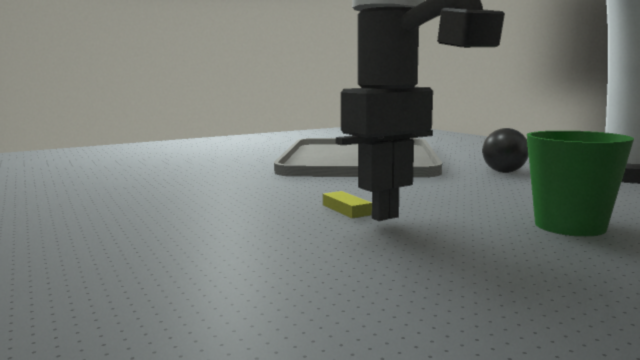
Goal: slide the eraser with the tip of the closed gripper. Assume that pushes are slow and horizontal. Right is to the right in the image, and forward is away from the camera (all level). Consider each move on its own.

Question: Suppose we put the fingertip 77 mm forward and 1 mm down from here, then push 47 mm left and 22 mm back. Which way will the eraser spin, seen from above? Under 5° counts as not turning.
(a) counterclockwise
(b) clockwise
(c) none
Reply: a

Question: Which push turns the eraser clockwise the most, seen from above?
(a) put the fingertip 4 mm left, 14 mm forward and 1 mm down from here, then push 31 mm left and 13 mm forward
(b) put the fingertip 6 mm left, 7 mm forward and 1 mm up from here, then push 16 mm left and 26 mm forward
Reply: (a)

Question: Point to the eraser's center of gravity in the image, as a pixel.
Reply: (346, 204)
